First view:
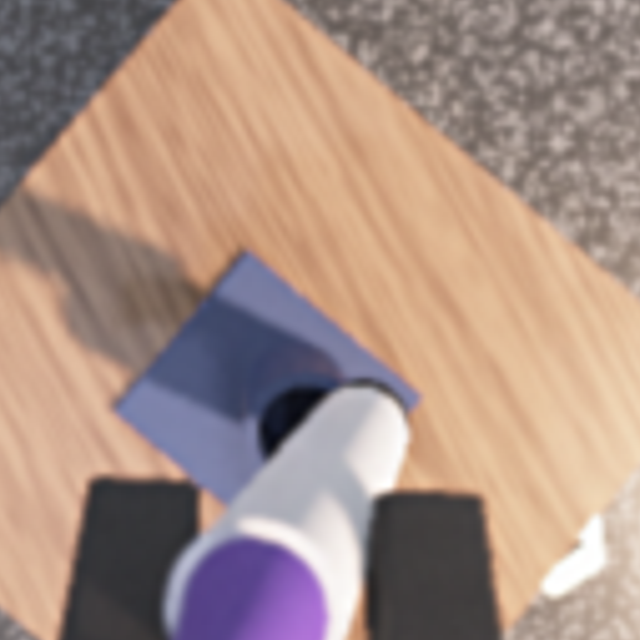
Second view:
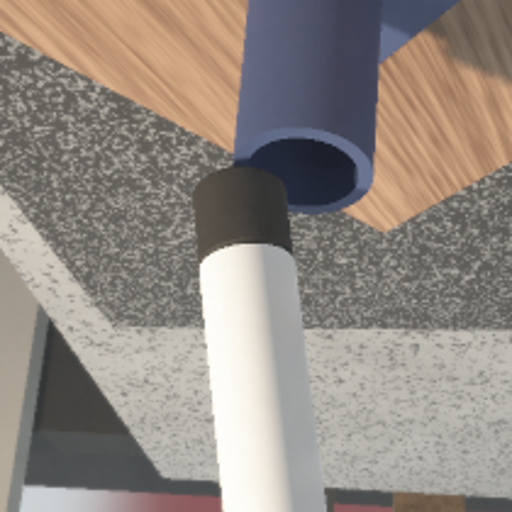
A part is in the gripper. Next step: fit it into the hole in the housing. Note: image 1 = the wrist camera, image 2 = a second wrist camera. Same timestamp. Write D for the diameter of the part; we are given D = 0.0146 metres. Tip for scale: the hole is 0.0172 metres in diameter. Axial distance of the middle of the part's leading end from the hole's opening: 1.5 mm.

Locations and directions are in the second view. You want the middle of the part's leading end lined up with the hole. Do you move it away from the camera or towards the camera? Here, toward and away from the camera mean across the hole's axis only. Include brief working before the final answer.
Leading end at x=238, y=190, hole at x=302, y=174
Gap along the axis ≈ 1.5 mm
Pushed straight in, it lands at x=239, y=181
Its miss has a component of 14.8 px away from the camera
Scale that way ≈ 3.86 px/mm
Offset = 14.8 / 3.86 = 3.8 mm
So: towards

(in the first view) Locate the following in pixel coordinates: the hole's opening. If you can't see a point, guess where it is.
x=306, y=435

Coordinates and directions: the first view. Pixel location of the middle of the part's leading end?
x=366, y=421

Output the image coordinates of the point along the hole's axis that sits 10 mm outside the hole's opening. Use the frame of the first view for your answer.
x=309, y=447

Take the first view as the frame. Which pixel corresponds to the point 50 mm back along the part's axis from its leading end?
x=332, y=479

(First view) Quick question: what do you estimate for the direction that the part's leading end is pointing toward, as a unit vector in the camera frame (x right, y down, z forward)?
[0.14, 0.08, 0.99]

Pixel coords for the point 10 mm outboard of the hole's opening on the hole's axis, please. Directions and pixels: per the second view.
x=298, y=232

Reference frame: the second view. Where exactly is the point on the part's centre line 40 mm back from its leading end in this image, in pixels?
x=266, y=434

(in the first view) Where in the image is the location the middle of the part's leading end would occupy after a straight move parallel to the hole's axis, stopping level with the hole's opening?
x=365, y=419

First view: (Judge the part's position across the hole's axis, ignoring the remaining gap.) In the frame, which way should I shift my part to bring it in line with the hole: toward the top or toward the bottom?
bottom

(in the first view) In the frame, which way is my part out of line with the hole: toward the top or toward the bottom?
top
